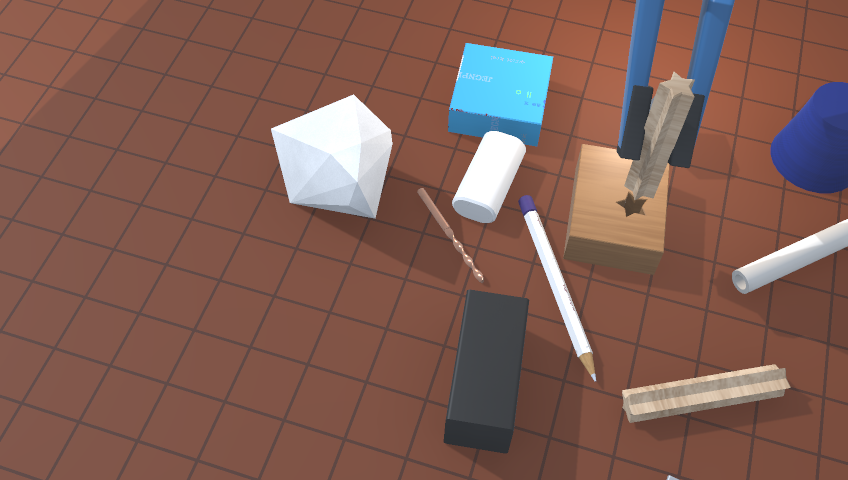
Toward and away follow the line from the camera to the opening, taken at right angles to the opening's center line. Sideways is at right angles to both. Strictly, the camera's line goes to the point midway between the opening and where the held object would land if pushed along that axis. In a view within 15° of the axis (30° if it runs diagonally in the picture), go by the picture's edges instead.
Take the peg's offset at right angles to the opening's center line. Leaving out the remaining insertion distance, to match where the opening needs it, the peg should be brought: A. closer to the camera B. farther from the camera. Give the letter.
B

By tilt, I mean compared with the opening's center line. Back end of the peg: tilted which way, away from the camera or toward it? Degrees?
Toward the camera, 2°
